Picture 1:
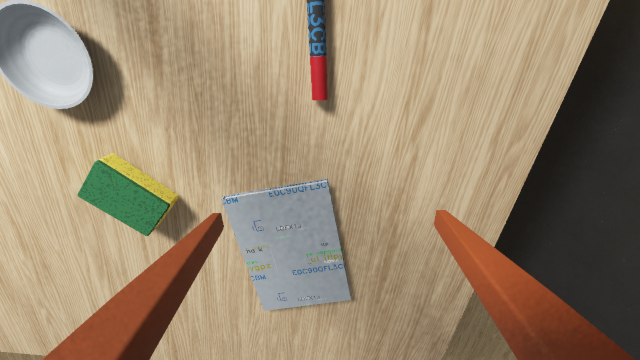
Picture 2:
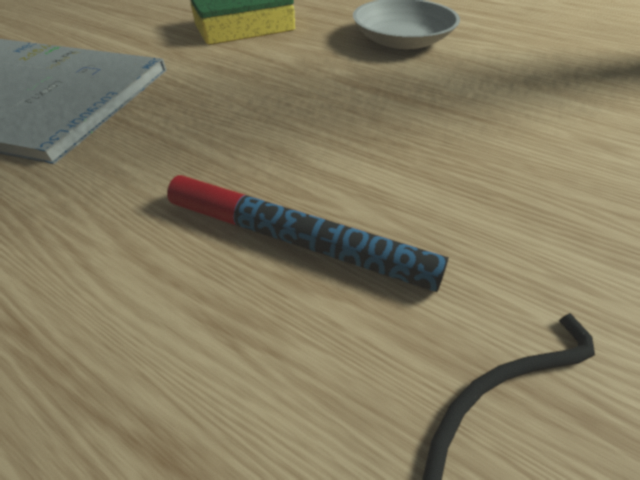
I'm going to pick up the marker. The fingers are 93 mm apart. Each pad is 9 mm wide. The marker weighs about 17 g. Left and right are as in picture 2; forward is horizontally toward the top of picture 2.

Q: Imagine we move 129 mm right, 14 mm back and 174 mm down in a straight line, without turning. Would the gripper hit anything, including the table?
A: No
